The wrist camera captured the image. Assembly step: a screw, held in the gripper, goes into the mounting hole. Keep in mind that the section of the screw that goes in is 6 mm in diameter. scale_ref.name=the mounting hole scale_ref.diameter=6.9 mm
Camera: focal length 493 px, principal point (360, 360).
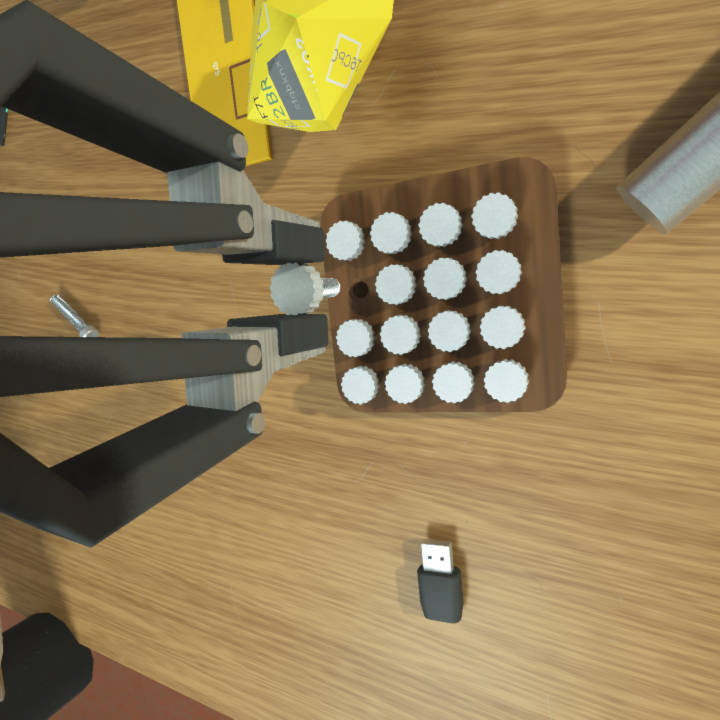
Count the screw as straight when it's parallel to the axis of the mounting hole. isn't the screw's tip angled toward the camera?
yes
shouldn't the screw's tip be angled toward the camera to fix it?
no
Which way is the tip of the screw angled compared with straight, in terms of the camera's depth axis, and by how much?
Toward the camera, 1.7°
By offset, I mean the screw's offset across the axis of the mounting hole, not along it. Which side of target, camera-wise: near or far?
Near.
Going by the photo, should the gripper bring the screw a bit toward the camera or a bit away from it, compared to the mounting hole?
A bit away from the camera, 10.1 mm.
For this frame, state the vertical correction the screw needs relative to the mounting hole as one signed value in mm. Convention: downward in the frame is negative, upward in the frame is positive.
-1.0 mm
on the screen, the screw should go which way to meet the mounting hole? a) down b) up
a
